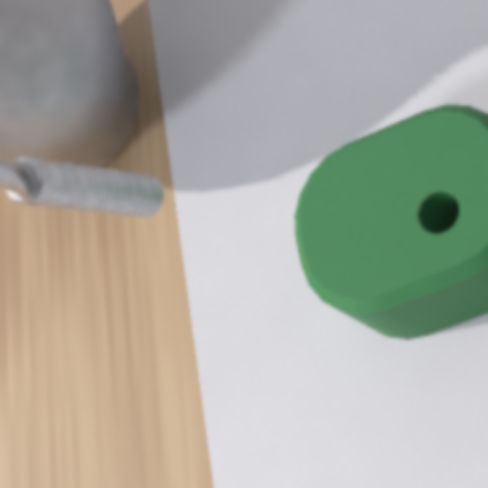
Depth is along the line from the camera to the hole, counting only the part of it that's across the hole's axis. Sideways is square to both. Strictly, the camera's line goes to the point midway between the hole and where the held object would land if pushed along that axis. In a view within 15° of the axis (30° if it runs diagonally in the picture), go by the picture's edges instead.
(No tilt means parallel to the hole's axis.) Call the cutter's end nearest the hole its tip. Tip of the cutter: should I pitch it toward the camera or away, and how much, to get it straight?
Toward, 10.7°
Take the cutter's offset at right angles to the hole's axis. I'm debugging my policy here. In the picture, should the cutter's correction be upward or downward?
Upward
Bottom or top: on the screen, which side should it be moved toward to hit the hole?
top
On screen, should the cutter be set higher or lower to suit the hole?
higher
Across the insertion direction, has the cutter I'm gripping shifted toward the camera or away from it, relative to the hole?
It has shifted away from the camera.
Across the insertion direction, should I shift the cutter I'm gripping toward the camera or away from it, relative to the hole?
I should shift it toward the camera.
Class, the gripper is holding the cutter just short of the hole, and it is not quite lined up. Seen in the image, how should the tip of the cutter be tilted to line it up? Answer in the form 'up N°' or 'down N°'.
down 10.3°
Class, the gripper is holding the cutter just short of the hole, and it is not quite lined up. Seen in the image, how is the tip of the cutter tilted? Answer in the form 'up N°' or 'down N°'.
up 10.3°
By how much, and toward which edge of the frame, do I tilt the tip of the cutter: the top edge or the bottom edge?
10.3° toward the bottom edge
